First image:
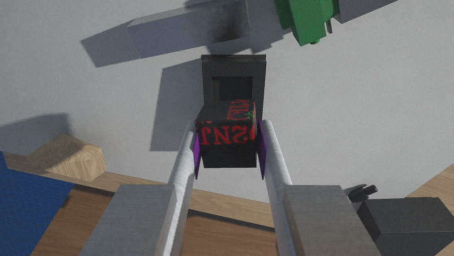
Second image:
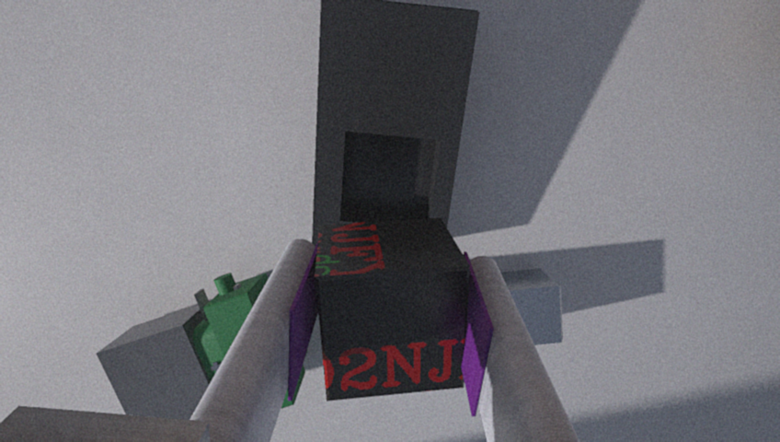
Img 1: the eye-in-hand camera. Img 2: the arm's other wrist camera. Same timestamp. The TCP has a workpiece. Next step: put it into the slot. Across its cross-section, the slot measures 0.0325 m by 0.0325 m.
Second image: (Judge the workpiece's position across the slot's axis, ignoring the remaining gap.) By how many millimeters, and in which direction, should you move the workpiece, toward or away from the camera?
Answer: 7 mm toward the camera

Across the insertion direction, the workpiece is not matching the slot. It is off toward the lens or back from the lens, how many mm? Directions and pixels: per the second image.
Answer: Back from the lens, 7 mm.

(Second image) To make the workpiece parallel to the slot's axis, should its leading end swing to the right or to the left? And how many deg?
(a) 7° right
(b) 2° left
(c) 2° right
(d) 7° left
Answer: a

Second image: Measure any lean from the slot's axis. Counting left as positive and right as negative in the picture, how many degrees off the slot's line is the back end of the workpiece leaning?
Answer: -7°

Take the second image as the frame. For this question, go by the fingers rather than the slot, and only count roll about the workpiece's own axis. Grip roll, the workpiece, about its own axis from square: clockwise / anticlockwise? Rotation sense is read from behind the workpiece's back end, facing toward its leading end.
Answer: anticlockwise

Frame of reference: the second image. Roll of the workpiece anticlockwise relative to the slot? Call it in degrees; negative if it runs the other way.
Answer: +7

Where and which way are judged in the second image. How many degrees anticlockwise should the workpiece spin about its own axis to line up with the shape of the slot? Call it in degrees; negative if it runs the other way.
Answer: -7
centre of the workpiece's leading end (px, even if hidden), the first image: [232, 121]
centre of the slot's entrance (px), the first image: [231, 96]
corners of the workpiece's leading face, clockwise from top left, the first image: [206, 102], [253, 99], [256, 140], [213, 141]
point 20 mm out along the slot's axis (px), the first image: [231, 106]
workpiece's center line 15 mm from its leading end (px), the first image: [229, 135]
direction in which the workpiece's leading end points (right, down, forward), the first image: [0.14, -0.49, 0.86]
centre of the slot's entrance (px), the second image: [388, 182]
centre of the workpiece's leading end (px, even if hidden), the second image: [382, 274]
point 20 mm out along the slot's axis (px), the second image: [387, 199]
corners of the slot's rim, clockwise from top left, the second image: [345, 130], [441, 140], [428, 229], [339, 220]
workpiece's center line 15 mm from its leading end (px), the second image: [389, 308]
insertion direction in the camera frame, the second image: [0.01, -0.35, 0.94]
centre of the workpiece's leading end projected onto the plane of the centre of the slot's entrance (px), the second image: [386, 199]
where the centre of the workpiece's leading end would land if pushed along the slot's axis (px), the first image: [231, 88]
